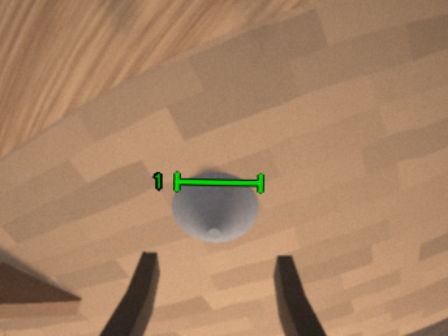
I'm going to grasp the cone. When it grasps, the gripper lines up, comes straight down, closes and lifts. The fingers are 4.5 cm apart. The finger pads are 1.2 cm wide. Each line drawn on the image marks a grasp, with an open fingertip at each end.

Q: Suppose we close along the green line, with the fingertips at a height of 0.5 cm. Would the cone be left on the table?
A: Yes
